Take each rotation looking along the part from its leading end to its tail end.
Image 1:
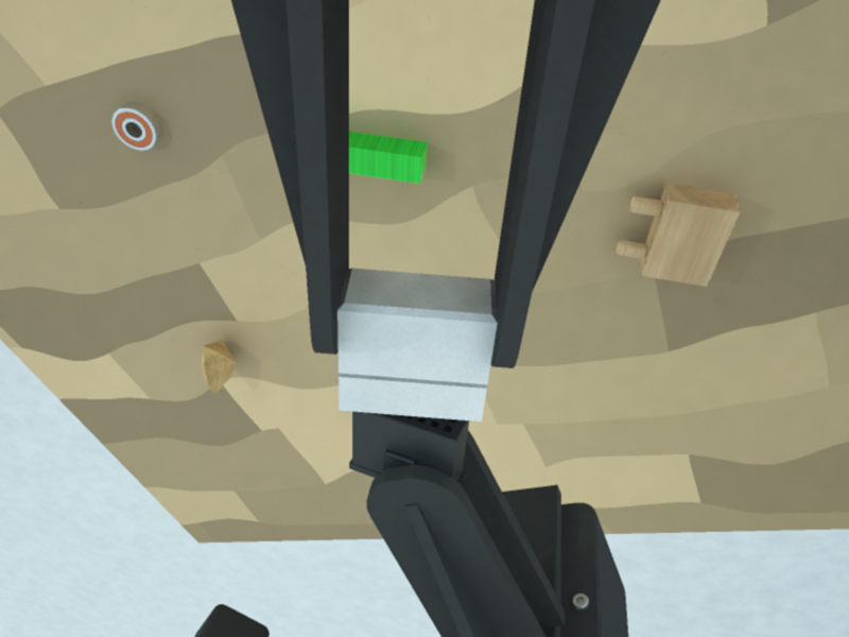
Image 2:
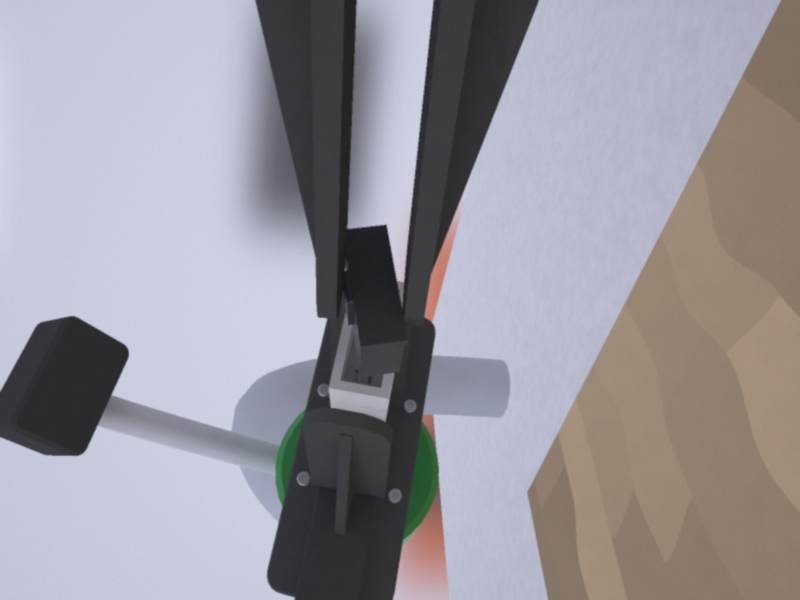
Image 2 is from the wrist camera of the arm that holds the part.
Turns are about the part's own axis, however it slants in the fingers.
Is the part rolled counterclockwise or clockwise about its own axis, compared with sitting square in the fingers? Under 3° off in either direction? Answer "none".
clockwise

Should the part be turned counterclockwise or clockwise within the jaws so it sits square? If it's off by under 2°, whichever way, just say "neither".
counterclockwise
